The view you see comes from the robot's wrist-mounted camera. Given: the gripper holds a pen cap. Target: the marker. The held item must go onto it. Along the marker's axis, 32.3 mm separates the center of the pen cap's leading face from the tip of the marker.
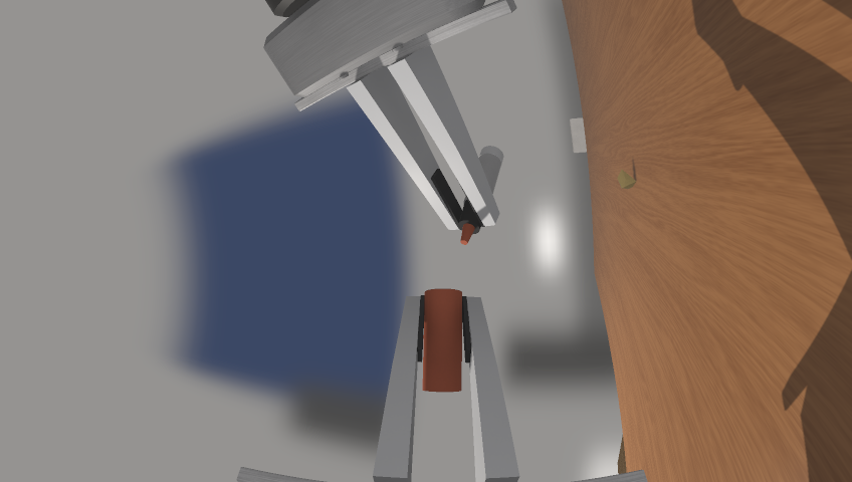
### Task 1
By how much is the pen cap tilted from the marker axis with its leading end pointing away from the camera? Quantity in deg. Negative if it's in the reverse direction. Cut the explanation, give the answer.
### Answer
-14
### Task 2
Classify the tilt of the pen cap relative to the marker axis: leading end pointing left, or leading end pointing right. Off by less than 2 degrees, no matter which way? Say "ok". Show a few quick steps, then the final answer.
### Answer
Leading end at [443, 292]
30 mm back along its center line: [442, 352]
If it were straight, that would be at [424, 347]
The difference has a component of 19.5 px right
At about 2.12 px/mm, that's 19.5 / 2.12 = 9.2 mm
Its back end leans asin(9.2 / 30) = 18° that way, so its leading end points left
Answer: left
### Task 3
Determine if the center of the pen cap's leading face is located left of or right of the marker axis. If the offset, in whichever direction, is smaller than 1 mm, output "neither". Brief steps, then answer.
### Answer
Leading end at [443, 292], marker at [464, 242]
Gap along the axis ≈ 32.3 mm
Pushed straight on, it lands at [461, 239]
Its miss has a component of 3.5 px left
Scale that way ≈ 1.86 px/mm
Offset = 3.5 / 1.86 = 1.9 mm
Answer: left
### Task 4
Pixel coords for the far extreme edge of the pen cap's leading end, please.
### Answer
[441, 295]
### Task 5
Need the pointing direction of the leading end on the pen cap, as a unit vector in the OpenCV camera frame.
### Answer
[0.02, -0.95, 0.31]
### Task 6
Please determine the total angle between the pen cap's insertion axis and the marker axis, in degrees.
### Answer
22 degrees
